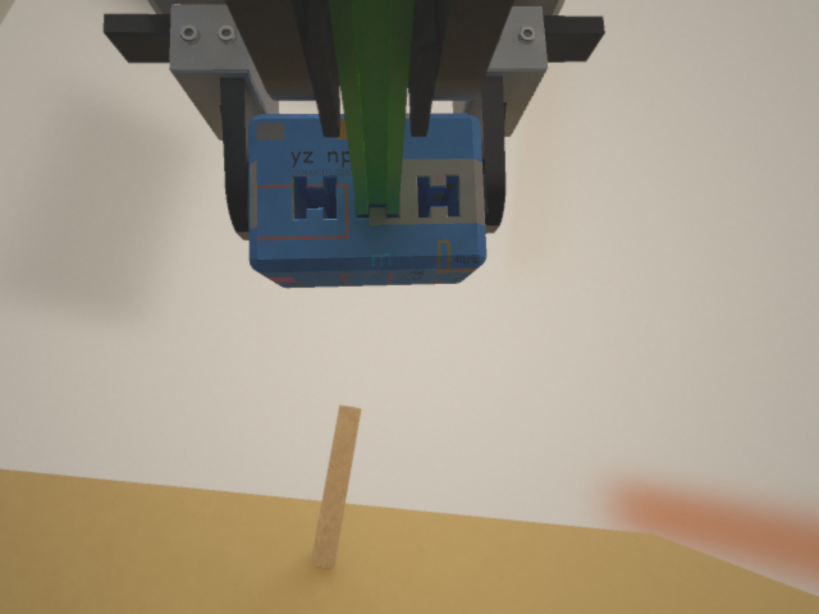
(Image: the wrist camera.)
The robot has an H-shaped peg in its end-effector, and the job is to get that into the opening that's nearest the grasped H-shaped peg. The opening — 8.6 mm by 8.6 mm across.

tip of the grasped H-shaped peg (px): [377, 195]
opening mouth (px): [377, 197]
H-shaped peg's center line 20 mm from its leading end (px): [375, 138]
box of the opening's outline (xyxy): [355, 176, 398, 217]
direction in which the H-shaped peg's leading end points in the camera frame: [-0.06, 0.22, 0.97]
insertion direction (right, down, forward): [-0.06, 0.09, 0.99]
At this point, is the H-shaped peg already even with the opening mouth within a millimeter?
yes
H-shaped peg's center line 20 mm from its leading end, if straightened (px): [376, 153]
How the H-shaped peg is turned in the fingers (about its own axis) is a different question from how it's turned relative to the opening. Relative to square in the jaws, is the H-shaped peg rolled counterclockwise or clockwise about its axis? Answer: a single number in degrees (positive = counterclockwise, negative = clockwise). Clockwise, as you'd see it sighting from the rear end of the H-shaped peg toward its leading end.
0
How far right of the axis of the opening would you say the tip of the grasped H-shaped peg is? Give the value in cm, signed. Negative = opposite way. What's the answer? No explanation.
0.0
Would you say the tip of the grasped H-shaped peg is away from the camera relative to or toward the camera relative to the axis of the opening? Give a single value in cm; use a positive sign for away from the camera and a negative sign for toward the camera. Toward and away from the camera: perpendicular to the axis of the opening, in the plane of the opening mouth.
0.0
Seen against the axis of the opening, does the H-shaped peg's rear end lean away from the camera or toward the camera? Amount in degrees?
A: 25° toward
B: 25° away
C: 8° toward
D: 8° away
D
